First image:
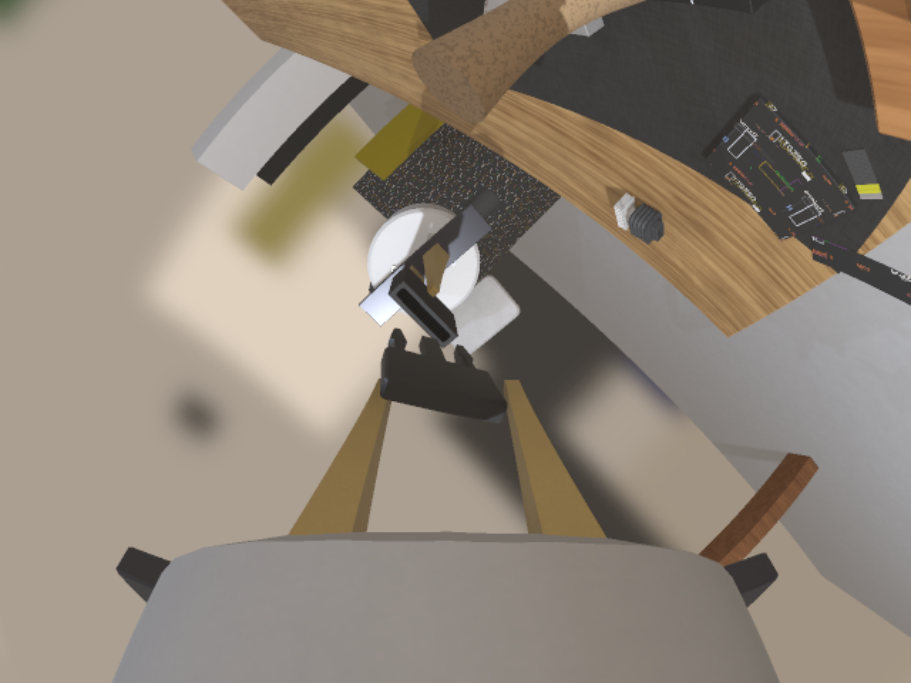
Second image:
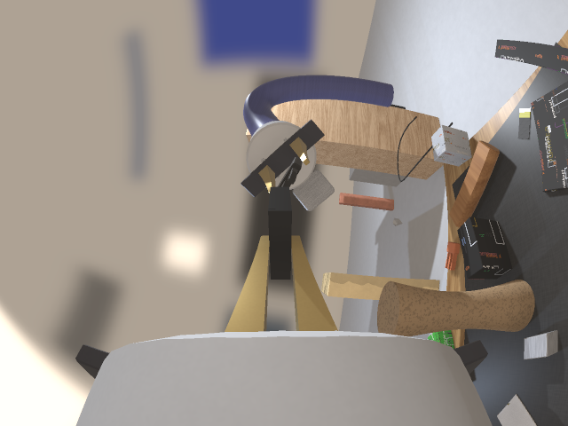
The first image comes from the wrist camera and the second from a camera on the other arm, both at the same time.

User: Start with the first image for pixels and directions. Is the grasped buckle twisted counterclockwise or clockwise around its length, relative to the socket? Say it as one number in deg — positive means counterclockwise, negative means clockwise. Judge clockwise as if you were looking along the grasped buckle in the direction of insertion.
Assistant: 30

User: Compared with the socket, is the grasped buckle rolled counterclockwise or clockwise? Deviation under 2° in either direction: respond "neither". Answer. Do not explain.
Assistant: counterclockwise
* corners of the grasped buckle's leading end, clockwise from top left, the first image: [394, 327], [464, 346], [460, 356], [390, 337]
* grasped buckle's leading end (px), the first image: [428, 342]
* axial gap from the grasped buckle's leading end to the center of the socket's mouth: 29.1 mm

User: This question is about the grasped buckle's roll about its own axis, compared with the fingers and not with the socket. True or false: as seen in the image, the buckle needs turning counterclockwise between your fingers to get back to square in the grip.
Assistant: True

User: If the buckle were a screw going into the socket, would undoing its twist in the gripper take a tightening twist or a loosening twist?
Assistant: It would take a loosening twist of 18 degrees.
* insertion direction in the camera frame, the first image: [-0.08, -0.41, 0.91]
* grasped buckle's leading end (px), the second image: [281, 196]

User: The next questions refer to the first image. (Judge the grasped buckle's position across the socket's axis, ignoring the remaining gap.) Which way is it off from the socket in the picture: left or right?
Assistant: Right

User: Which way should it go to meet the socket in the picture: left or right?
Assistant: Left
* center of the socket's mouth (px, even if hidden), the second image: [280, 218]
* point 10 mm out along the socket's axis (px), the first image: [423, 323]
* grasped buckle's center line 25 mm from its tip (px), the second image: [285, 184]

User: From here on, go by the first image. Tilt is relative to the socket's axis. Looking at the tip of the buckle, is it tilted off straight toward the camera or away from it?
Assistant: Away

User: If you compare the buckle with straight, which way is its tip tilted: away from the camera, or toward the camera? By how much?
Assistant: Away from the camera, 6 degrees
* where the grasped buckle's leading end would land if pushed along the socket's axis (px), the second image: [282, 216]
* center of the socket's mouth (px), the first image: [423, 315]
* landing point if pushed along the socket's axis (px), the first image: [427, 315]
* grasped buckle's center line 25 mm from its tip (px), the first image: [435, 366]
